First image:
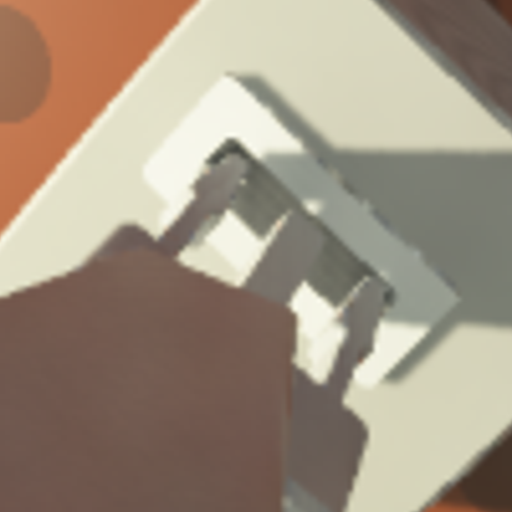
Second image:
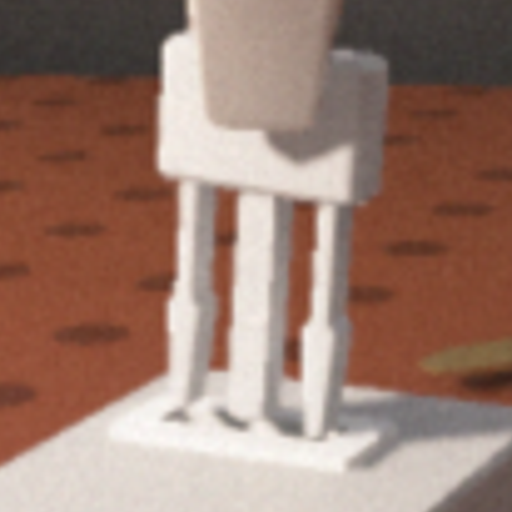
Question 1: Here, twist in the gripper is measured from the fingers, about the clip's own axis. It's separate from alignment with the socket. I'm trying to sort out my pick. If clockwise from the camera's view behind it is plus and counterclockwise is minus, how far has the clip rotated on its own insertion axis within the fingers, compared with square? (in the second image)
23°
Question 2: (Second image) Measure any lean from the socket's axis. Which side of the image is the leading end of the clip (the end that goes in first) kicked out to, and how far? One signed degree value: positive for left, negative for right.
5°
